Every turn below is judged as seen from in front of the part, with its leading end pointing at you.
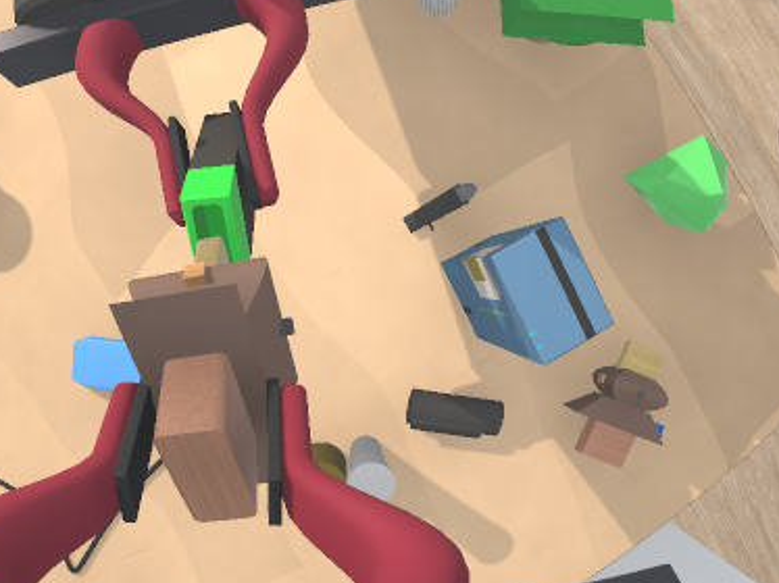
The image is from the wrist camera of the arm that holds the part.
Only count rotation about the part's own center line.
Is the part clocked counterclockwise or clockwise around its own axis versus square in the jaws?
clockwise
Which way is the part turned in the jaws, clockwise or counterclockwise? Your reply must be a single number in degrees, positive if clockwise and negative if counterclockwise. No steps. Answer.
11.2
